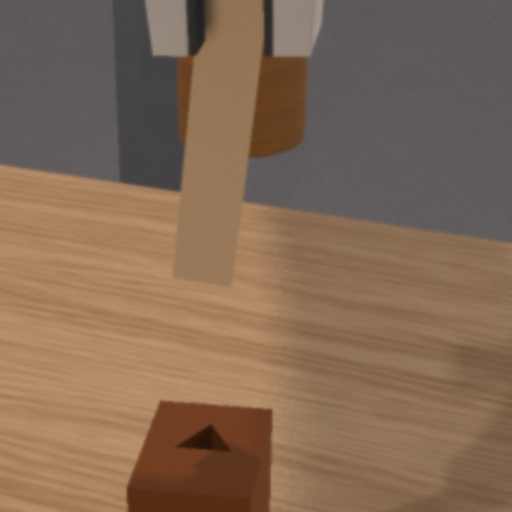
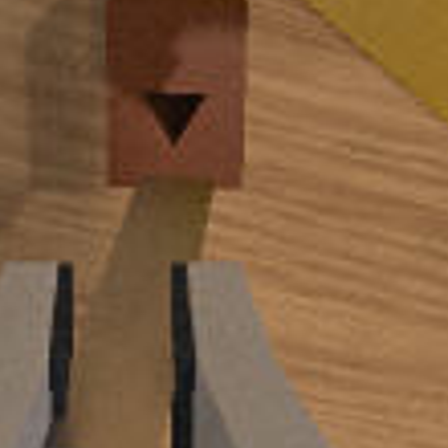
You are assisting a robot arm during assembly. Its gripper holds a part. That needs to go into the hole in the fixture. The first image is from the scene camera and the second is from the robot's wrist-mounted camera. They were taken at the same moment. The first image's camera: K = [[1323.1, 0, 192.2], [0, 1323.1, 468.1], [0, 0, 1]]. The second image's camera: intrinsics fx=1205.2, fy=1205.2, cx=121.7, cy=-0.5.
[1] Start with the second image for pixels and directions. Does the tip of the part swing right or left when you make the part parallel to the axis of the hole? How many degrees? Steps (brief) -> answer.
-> Tip at (176, 197)
50 mm back along its center line: (137, 342)
If it were straight, that would be at (181, 361)
The difference has a component of 43.0 px left
At about 7.6 px/mm, that's 43.0 / 7.6 = 5.7 mm
Its tail end leans asin(5.7 / 50) = 7° that way, so its tip points right
So: 7 degrees left
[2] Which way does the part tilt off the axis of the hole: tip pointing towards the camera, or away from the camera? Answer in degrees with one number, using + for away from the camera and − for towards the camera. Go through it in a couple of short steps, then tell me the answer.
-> If it were straight, the part would be seen about 25° from end-on
It's seen about 23° from end-on
Its tail end leans 25 - 23 = 2° towards the camera, so its tip points away from the camera
So: 2
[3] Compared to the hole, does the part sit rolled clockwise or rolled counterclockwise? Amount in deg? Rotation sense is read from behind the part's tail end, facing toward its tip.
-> 0 degrees
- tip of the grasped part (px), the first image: (204, 275)
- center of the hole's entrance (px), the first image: (205, 440)
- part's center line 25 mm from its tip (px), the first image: (216, 169)
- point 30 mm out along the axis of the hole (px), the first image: (205, 327)
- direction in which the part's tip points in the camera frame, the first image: [-0.10, 0.80, 0.59]
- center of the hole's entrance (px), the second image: (174, 110)
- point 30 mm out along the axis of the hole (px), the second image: (176, 170)
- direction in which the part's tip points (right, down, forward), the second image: [0.15, -0.22, 0.96]
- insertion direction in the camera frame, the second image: [0.03, -0.27, 0.96]
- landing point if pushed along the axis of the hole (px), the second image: (174, 106)
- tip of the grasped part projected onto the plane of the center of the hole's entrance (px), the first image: (205, 442)
